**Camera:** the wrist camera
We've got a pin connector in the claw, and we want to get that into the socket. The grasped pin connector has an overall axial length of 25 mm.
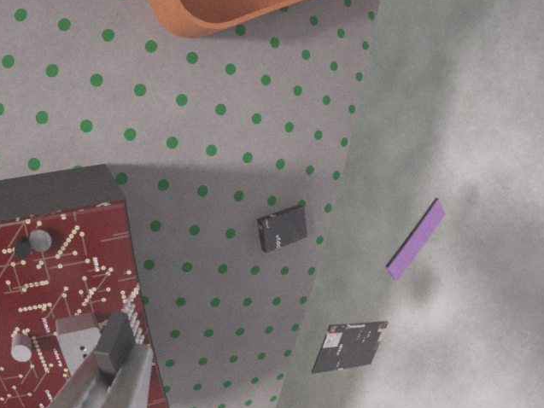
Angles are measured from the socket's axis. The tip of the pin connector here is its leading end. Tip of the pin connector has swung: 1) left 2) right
2

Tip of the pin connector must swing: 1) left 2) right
1

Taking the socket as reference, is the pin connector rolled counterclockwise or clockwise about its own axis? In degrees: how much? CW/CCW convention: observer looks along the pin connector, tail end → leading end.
1 degree counterclockwise

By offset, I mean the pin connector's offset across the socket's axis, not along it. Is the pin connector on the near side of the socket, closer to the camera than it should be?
Yes

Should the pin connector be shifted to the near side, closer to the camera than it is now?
No

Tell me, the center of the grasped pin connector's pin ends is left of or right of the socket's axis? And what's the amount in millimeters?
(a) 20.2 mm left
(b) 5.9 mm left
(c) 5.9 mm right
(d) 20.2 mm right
d

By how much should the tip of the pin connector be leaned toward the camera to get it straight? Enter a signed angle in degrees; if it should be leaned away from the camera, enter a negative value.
-11°

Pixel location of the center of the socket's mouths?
x=89, y=368

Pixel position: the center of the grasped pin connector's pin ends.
x=136, y=317

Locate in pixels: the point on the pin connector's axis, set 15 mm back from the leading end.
x=122, y=352

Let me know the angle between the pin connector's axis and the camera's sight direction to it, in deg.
49

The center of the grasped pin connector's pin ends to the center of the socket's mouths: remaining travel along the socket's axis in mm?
7.0 mm

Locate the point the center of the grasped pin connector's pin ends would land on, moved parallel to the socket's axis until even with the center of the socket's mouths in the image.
x=132, y=306

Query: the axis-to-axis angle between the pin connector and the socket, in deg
32
